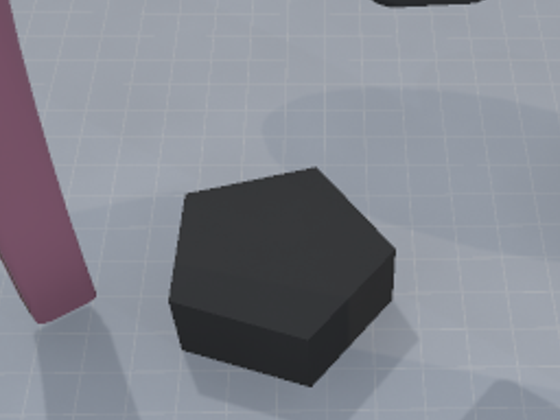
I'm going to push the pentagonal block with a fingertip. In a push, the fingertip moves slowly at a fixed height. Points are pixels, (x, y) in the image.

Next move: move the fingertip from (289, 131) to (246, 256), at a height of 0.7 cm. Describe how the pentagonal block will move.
It slides, and turns counterclockwise by about 20° (seen from above).
